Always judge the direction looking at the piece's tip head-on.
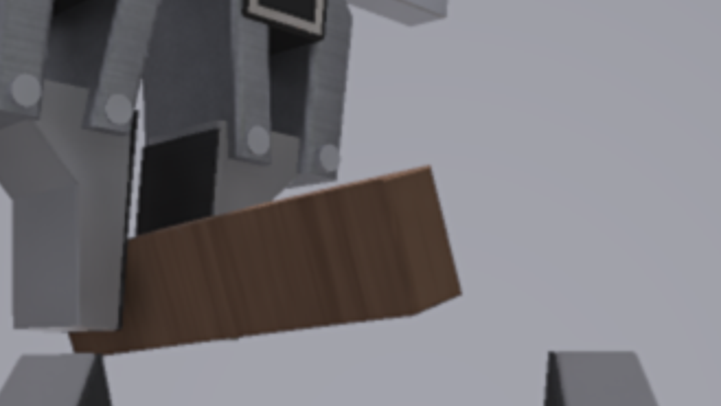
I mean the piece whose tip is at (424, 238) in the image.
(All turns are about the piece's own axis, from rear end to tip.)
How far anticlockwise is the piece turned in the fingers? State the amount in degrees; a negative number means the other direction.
21.6

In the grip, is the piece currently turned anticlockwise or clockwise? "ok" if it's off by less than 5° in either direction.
anticlockwise
